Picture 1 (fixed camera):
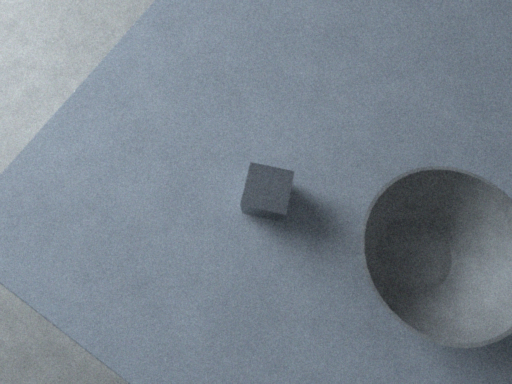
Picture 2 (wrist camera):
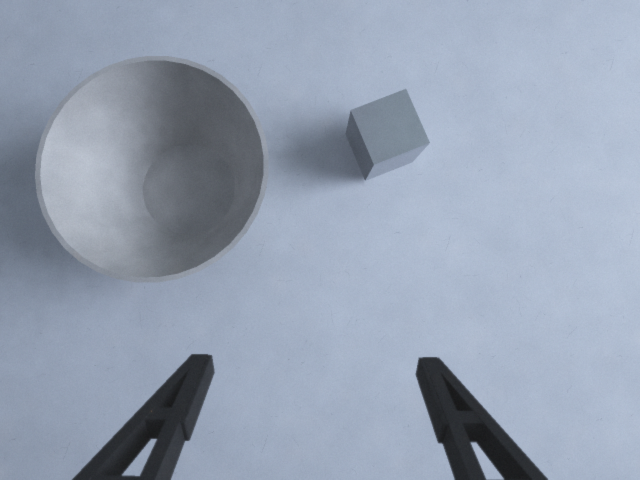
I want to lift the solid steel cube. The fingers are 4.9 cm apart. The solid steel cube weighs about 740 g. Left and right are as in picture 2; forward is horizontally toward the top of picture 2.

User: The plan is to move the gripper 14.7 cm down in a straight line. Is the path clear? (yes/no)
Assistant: yes
